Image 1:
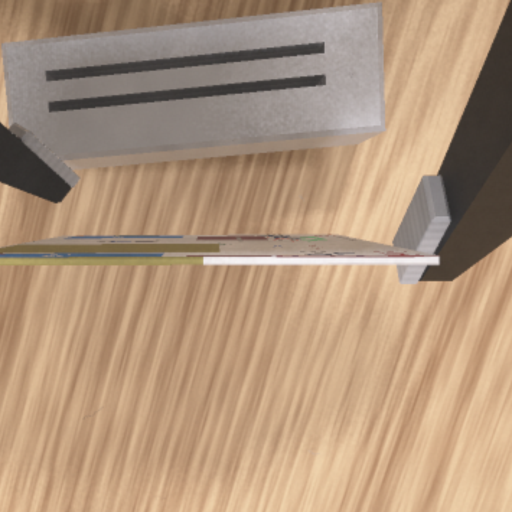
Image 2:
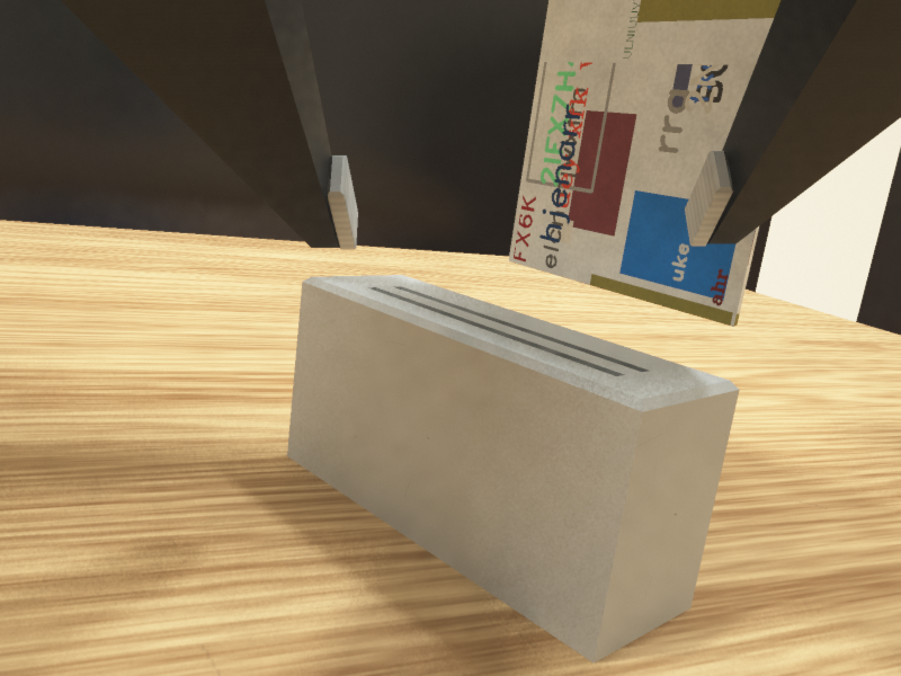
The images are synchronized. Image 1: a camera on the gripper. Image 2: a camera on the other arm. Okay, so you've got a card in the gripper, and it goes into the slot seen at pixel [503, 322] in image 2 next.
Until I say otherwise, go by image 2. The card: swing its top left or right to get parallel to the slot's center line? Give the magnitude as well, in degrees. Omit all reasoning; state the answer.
0°
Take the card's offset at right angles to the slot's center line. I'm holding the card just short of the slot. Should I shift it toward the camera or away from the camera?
I should shift it toward the camera.
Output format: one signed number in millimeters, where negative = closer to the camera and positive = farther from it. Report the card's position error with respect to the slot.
22.8
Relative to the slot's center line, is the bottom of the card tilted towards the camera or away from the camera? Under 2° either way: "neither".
neither
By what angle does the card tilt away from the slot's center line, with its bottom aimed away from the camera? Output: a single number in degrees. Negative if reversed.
0
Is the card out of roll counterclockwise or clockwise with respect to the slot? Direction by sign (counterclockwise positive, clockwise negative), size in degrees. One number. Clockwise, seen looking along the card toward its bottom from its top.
-4
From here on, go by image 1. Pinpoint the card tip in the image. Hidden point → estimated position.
[197, 237]
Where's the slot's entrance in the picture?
[184, 93]
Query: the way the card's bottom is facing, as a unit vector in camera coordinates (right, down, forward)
[0.12, -0.19, 0.97]
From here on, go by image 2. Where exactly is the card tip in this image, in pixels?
[607, 290]
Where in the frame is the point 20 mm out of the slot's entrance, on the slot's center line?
[521, 199]
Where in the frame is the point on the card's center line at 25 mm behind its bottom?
[632, 153]
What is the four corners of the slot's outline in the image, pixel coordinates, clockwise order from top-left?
[394, 287], [402, 287], [648, 370], [640, 371]
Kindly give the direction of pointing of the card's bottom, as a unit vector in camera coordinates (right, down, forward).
[-0.14, 0.96, 0.23]
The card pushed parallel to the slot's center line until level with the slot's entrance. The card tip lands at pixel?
[603, 313]
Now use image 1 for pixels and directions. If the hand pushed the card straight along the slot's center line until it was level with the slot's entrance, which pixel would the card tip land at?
[197, 236]
